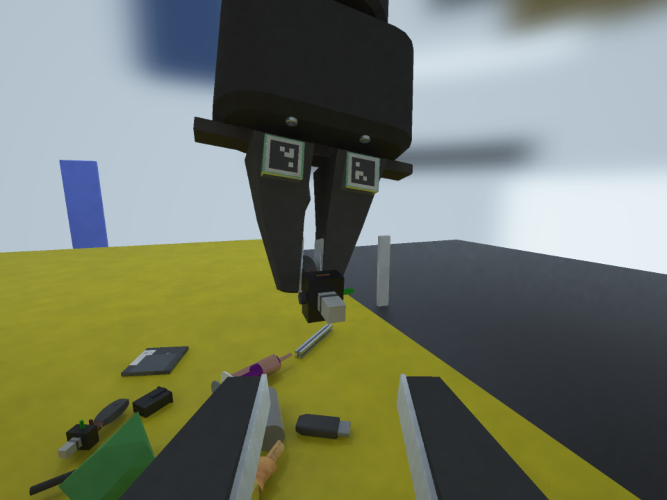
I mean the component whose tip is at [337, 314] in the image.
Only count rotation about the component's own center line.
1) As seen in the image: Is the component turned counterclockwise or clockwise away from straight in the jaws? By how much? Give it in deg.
Counterclockwise, 8.2°

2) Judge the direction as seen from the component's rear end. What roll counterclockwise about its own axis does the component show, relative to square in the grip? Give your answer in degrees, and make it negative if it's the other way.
-8.2

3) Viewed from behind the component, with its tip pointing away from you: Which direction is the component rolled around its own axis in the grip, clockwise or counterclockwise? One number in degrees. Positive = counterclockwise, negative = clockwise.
-8.2
